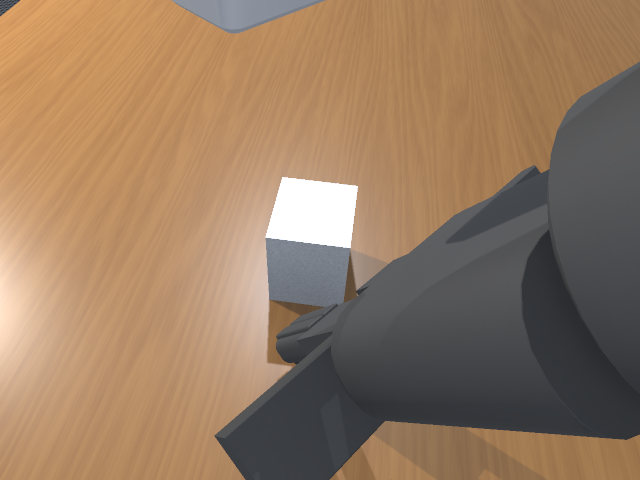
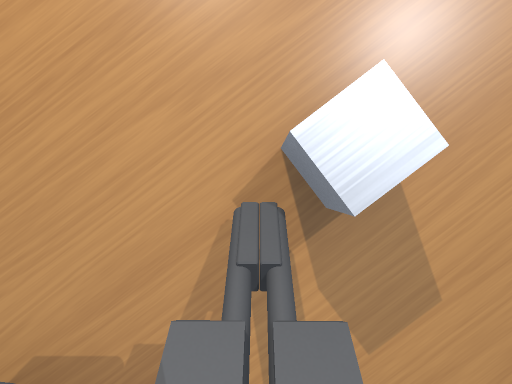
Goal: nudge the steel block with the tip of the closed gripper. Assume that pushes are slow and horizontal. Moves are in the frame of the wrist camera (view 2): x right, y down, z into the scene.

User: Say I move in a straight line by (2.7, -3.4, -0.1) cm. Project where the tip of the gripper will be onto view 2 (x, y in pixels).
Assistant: (328, 129)

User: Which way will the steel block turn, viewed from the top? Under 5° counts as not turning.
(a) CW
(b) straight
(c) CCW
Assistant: a

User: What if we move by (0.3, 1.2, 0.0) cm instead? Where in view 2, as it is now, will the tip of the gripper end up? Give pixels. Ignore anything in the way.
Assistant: (266, 246)
